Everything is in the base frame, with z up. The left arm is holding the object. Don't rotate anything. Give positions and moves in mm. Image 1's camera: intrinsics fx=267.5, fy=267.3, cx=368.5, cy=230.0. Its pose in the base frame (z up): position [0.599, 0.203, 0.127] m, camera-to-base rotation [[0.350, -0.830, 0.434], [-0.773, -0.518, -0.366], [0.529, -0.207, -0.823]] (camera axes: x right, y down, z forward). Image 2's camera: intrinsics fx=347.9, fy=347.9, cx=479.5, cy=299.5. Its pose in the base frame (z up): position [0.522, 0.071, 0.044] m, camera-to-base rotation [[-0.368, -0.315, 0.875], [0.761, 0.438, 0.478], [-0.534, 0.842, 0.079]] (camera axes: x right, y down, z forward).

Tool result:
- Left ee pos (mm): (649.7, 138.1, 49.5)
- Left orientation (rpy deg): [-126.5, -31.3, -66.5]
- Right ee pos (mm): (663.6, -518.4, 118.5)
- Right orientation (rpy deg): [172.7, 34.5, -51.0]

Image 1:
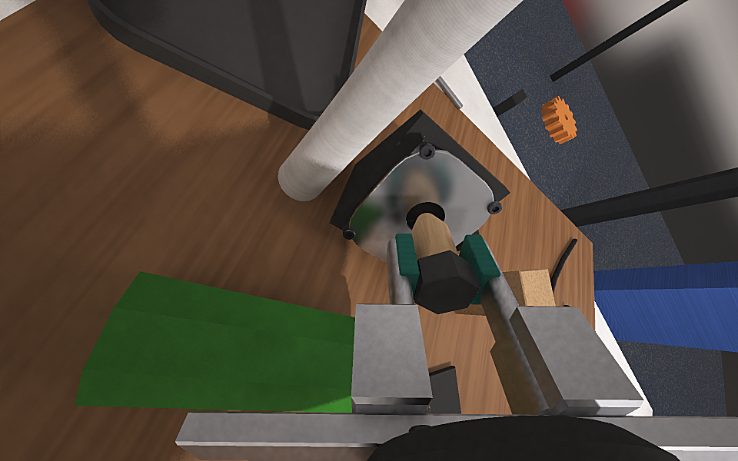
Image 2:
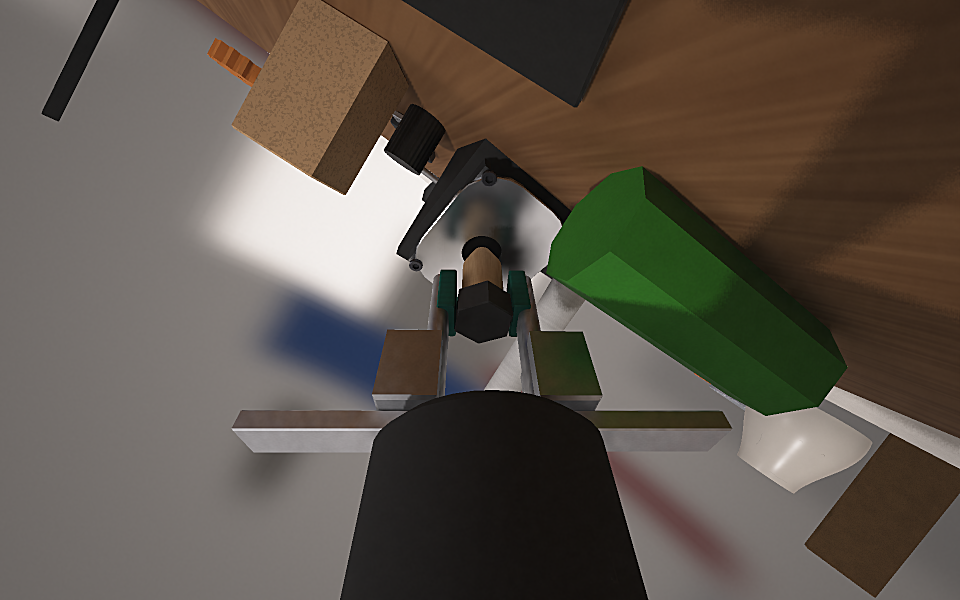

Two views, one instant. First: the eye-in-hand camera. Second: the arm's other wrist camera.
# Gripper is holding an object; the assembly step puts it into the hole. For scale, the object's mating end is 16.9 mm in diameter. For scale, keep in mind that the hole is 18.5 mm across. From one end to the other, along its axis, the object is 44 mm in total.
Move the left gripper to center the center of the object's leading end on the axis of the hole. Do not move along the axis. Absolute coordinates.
(649.7, 138.1, 49.5)
